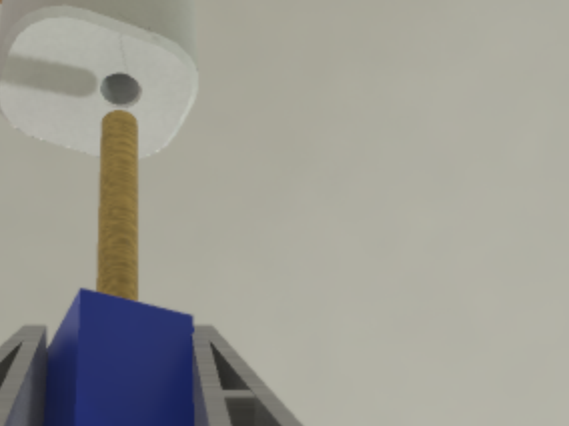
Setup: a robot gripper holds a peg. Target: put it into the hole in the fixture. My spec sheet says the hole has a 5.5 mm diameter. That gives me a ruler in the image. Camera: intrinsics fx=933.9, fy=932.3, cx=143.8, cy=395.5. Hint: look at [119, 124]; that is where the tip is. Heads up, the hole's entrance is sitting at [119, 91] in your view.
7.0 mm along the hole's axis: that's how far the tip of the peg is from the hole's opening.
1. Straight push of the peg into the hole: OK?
Yes. It's lined up and straight, so push it straight in.
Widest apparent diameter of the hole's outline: 39 px
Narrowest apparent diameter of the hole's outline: 31 px
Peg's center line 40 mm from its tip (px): [116, 363]
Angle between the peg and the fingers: 36 degrees
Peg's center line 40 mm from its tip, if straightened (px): [115, 363]
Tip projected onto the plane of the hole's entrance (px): [119, 90]
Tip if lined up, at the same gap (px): [119, 124]
